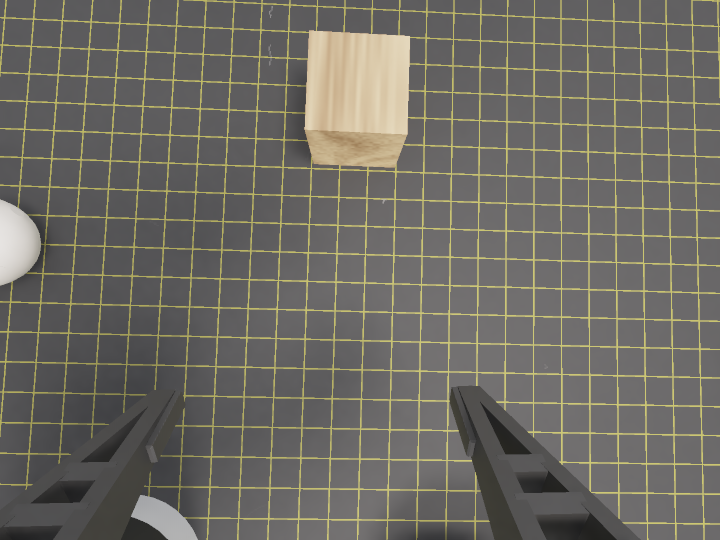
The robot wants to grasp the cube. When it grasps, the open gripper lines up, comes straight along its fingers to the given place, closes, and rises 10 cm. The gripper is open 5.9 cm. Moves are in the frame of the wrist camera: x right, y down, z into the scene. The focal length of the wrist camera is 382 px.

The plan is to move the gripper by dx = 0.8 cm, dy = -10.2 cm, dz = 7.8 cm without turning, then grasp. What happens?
It's held firmly, and lifts cleanly.

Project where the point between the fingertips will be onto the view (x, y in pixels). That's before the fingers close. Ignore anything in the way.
(356, 96)

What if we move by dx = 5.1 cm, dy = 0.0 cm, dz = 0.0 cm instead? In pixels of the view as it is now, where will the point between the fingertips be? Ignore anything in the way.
(545, 395)

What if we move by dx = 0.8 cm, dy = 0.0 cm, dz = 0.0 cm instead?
(356, 395)

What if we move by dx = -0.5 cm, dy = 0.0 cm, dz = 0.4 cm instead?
(300, 389)

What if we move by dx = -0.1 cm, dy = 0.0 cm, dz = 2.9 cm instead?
(326, 363)
